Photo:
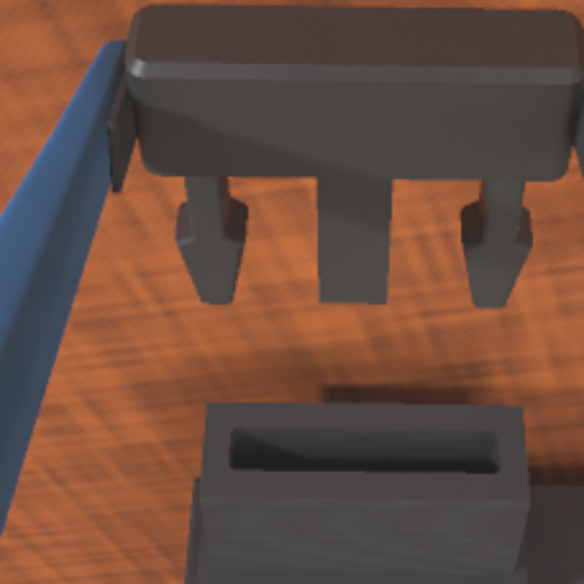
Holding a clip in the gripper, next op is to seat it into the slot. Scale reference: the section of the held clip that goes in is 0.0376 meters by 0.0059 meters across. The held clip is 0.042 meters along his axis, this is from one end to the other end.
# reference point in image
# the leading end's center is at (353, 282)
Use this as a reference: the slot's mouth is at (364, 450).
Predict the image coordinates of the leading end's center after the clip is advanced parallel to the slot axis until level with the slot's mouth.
(350, 485)

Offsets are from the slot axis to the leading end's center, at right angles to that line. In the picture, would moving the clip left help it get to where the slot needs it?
No

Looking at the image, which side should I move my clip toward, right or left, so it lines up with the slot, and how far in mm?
Right, 1.9 mm

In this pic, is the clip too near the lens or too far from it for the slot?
Too near

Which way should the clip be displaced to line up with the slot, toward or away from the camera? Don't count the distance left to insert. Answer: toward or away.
away

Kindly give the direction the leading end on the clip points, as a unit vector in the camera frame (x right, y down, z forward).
[-0.01, 0.70, 0.71]

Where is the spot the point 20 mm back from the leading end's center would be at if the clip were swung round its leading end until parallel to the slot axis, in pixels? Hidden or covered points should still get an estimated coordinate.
(354, 178)

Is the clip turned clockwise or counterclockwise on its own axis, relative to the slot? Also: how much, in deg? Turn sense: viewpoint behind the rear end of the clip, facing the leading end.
0 degrees
